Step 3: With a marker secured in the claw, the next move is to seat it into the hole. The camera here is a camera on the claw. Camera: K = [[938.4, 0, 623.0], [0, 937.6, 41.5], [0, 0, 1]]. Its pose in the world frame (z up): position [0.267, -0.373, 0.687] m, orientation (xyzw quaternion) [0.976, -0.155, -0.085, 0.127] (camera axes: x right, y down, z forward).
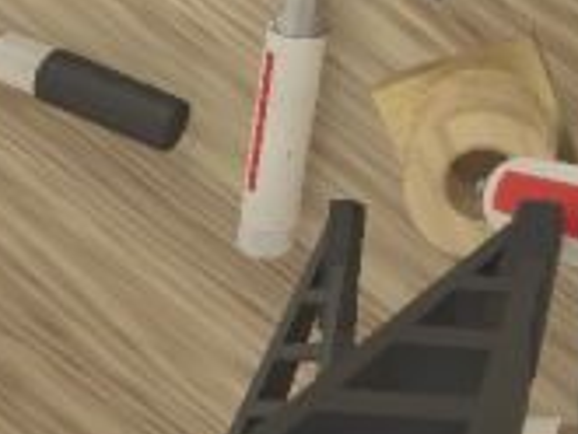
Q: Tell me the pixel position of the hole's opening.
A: [482, 187]
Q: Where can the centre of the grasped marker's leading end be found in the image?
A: [480, 186]
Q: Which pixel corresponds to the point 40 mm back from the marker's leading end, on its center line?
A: [551, 206]
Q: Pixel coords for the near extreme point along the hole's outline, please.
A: [481, 150]
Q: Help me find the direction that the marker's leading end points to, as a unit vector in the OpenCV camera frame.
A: [-0.43, 0.05, 0.90]
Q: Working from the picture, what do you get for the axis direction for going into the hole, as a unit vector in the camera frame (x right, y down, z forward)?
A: [-0.15, -0.18, 0.97]
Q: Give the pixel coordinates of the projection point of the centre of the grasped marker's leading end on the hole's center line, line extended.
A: [482, 209]
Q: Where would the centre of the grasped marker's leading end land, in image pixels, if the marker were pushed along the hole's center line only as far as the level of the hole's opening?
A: [480, 165]
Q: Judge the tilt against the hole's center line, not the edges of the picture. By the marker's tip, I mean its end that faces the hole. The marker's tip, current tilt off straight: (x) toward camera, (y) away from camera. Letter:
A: y
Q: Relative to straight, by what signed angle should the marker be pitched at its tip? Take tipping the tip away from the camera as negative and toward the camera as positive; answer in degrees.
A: +14°
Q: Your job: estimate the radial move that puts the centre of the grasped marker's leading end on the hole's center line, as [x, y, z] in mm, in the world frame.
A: [-1.4, -4.9, 0.4]
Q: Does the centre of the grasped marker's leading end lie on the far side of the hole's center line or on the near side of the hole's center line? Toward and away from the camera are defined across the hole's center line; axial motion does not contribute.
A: Near side
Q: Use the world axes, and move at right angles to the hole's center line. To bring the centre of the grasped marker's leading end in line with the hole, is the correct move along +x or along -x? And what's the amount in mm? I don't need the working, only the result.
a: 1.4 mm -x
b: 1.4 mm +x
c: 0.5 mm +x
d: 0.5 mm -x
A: a
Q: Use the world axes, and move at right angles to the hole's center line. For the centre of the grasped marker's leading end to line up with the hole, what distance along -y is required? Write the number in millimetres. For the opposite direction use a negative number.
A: 4.9
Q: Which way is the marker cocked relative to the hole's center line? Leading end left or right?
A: Left
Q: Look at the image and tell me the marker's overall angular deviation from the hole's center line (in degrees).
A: 22°
